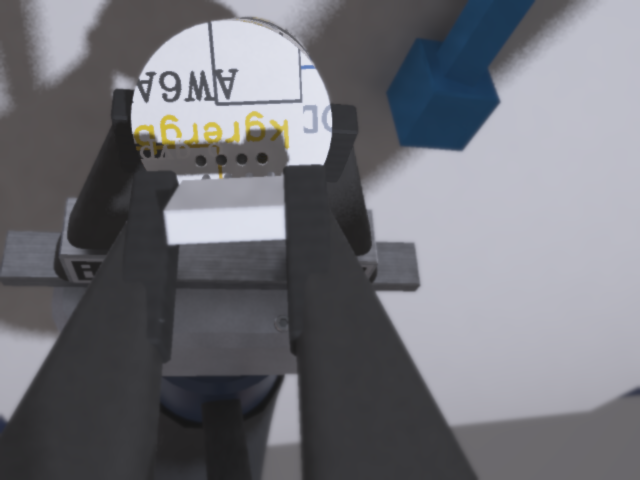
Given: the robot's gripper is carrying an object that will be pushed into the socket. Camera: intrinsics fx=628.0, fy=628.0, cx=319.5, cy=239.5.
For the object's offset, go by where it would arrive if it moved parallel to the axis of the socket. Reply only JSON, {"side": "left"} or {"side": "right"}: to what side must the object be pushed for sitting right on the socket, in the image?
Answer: {"side": "left"}

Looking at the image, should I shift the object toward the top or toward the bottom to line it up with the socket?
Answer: Shift it toward the top of the image.
